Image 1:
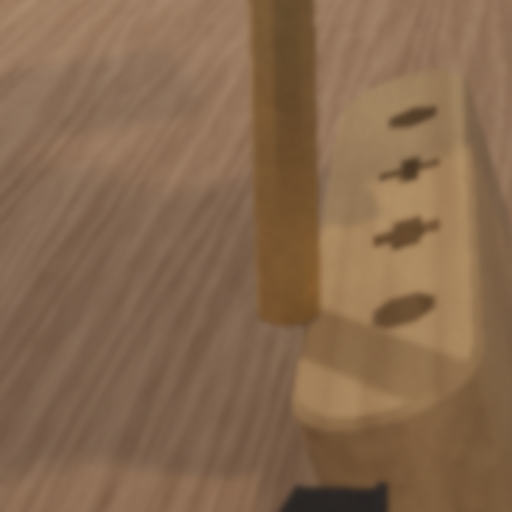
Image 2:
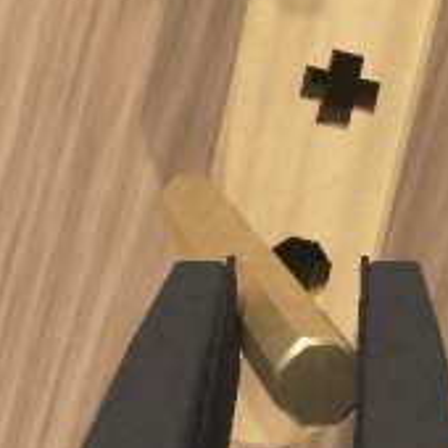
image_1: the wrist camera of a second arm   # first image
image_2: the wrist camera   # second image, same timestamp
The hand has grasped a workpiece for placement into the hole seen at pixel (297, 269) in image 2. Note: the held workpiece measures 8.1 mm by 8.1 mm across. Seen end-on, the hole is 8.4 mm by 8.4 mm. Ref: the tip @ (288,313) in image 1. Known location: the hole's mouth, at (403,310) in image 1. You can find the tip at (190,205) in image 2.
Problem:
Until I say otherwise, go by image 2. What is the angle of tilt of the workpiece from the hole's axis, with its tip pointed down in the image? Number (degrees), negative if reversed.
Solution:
-3.9
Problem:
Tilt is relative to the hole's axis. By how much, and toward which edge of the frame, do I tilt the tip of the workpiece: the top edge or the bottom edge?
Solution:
3.9° toward the bottom edge
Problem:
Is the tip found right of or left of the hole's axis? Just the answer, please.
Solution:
Left
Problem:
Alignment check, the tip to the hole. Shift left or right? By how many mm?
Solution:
Right, 14 mm
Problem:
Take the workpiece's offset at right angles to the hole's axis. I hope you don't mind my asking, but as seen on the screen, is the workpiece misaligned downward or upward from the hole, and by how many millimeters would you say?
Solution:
Upward, 9 mm
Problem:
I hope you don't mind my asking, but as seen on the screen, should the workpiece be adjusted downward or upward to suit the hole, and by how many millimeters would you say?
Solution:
Downward, 9 mm
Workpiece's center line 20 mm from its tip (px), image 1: (285,168)
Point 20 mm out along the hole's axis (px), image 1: (358,166)
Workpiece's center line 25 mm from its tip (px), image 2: (222,249)
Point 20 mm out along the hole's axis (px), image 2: (288,300)
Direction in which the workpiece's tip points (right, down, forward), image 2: [-0.26, -0.21, 0.94]
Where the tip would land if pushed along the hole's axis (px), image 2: (191,203)
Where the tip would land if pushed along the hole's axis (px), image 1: (291,322)
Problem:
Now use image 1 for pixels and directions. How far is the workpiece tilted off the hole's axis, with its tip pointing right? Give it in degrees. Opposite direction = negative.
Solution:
-15.4
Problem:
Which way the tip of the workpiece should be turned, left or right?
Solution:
It should be turned to the right.
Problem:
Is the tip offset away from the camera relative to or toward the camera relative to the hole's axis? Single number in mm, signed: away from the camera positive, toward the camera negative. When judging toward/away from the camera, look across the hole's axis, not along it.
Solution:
8
